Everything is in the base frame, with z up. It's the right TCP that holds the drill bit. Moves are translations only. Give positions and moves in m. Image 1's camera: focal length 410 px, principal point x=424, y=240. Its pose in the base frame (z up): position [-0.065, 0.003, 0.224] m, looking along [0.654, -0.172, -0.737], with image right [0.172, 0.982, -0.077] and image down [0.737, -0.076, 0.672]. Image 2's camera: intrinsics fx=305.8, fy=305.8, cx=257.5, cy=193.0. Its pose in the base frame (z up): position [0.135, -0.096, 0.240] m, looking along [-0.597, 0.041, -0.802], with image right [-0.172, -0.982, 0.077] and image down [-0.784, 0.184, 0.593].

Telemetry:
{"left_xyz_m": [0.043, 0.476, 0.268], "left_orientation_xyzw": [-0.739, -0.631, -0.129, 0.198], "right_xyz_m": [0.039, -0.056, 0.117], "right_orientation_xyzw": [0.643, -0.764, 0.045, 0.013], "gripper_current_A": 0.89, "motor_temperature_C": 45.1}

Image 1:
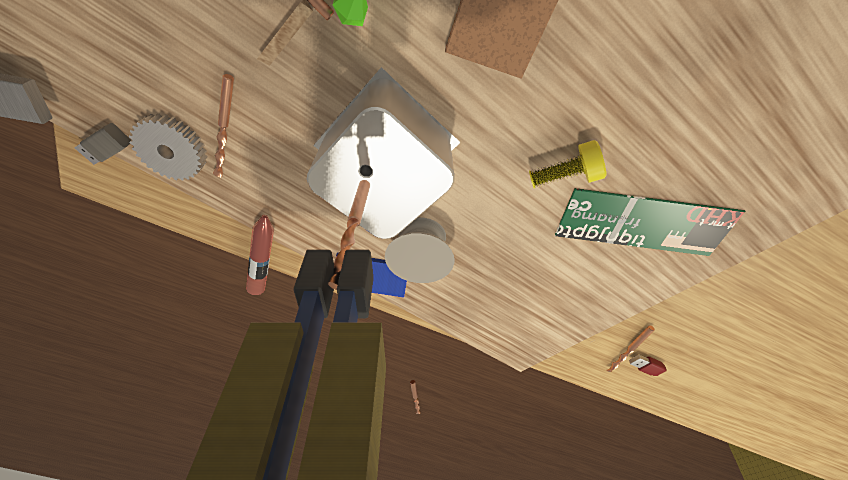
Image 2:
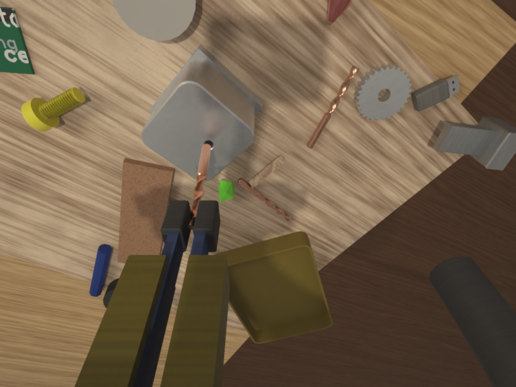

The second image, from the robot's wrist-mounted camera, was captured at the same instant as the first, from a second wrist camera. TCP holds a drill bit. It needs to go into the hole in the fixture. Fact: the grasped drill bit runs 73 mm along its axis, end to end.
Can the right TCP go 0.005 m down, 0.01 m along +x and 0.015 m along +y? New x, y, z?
[0.049, -0.041, 0.112]
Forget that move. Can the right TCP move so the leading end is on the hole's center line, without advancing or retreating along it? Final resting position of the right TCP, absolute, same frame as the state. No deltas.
[0.036, -0.056, 0.117]
